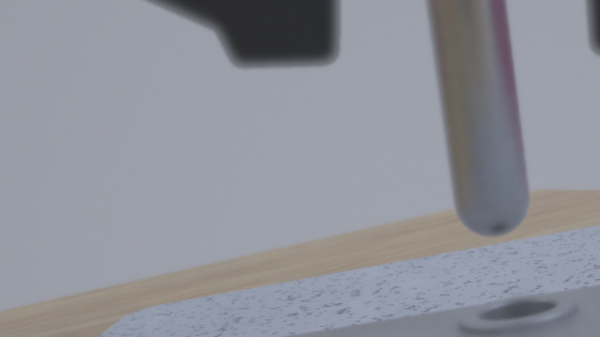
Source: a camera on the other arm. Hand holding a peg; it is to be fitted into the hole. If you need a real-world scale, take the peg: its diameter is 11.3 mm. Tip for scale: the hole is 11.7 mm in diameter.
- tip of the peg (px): (496, 235)
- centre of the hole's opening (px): (516, 308)
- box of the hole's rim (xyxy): [478, 298, 555, 319]
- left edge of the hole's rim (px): (478, 314)
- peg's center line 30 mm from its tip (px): (469, 32)
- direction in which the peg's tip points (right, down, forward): [0.14, 0.96, 0.26]
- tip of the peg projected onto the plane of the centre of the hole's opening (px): (508, 306)
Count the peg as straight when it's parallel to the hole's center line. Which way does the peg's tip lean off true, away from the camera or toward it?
Away
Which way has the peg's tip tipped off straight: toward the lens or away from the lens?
Away from the lens, by 6°.
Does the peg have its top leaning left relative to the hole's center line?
no
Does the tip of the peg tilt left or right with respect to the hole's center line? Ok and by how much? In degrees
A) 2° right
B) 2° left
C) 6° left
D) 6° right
B
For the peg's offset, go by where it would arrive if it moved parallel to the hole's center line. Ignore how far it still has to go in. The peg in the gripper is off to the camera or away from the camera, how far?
Away from the camera, 3 mm.
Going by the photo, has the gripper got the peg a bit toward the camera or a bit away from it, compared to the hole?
A bit away from the camera, 3 mm.
